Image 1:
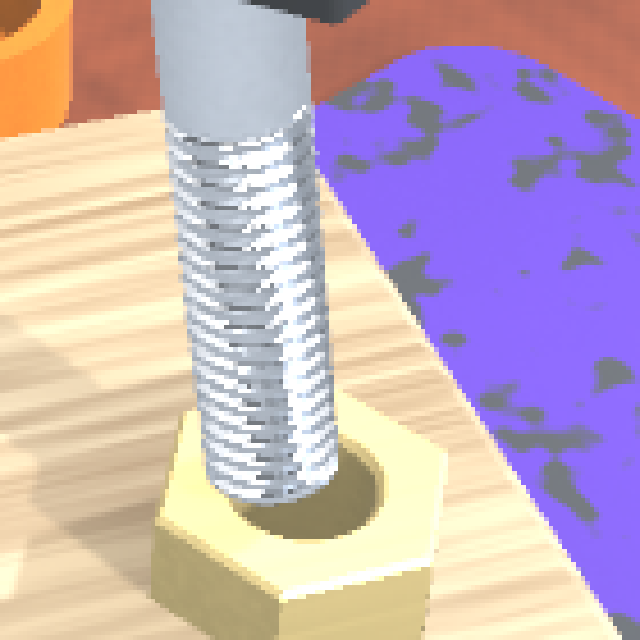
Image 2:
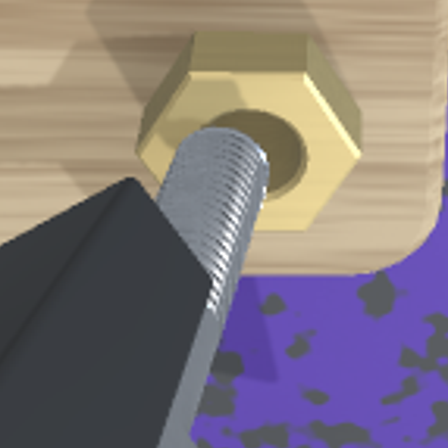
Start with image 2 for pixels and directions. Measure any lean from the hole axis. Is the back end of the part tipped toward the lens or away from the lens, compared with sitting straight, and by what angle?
Toward the lens, 8°
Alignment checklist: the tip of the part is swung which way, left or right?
right
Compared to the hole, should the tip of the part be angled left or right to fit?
Left.
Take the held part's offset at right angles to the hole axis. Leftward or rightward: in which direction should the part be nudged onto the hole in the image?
Rightward
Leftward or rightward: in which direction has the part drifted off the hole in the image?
Leftward
